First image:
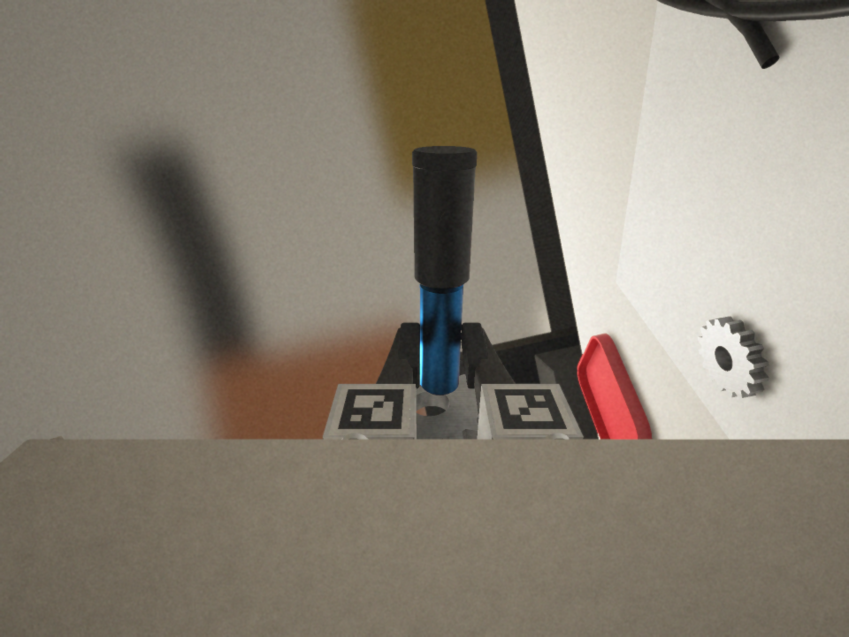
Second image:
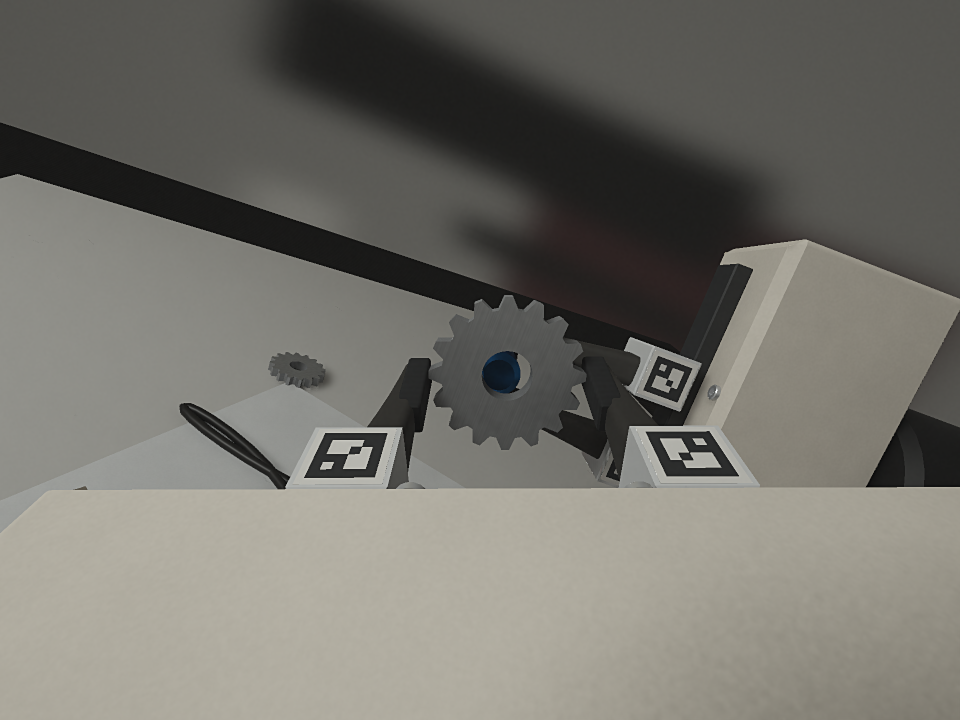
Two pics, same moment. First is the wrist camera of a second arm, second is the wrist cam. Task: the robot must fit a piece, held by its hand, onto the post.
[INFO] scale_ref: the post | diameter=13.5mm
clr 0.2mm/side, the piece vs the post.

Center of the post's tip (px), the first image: [439, 387]
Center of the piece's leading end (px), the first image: [430, 403]
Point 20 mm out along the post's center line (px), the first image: [438, 429]
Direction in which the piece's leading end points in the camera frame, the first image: [-0.05, -0.88, -0.47]
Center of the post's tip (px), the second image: [498, 375]
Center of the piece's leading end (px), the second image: [506, 370]
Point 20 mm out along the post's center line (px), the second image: [500, 389]
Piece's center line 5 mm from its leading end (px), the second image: [506, 374]
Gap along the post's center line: 6.5 mm
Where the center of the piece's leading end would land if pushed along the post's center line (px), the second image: [505, 366]
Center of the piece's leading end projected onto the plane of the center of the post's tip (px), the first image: [430, 388]

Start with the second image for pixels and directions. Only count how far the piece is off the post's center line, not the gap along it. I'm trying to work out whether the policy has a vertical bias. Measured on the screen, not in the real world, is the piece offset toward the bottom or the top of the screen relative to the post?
Top

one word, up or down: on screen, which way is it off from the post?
up

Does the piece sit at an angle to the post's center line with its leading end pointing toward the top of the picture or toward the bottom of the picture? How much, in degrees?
2.8° up

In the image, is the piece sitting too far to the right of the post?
Yes

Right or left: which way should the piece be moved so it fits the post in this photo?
left
